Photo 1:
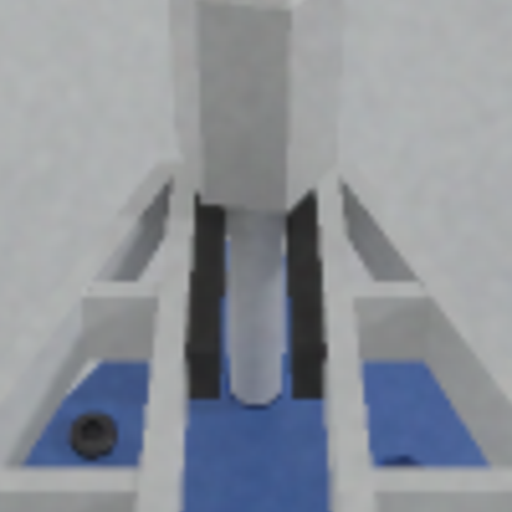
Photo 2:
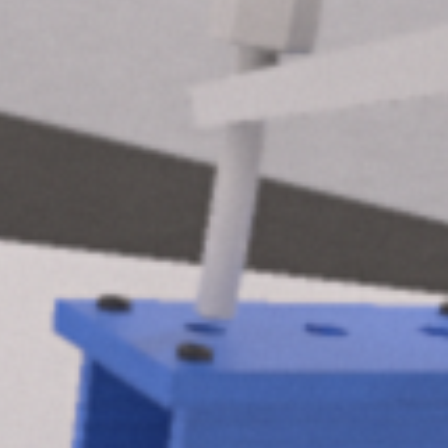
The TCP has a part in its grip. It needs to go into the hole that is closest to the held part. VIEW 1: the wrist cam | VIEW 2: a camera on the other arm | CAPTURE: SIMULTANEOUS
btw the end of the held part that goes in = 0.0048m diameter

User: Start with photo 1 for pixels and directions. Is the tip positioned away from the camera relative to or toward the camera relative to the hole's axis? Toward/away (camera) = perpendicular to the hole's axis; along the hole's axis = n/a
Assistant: Toward

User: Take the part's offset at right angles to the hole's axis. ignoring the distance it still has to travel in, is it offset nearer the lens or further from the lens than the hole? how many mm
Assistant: nearer the lens, 0.9 mm

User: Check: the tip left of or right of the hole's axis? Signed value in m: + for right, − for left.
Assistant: +0.0002

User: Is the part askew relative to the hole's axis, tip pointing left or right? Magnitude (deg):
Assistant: Left, 1 degree

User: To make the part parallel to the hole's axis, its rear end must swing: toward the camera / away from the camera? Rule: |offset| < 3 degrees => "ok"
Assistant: ok

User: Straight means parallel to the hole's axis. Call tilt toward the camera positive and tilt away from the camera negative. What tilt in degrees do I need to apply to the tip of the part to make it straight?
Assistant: +2°

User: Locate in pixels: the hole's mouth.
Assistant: (254, 386)

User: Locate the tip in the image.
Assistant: (256, 385)

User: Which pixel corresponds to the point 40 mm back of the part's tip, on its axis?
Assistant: (256, 87)

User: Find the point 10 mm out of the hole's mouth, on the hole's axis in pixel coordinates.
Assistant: (251, 322)

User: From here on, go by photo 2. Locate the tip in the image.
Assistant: (214, 317)

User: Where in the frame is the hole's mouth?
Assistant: (204, 328)

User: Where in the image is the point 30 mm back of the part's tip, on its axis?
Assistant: (256, 62)

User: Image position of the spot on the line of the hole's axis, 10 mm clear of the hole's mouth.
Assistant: (215, 246)

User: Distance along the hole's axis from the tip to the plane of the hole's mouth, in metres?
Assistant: 0.0015 m

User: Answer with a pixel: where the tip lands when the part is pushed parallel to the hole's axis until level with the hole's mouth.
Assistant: (212, 330)

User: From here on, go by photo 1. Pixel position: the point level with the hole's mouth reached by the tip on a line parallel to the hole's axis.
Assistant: (256, 394)

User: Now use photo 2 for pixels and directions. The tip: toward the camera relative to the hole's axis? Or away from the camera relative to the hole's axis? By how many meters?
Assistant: Toward, 0.0002 m
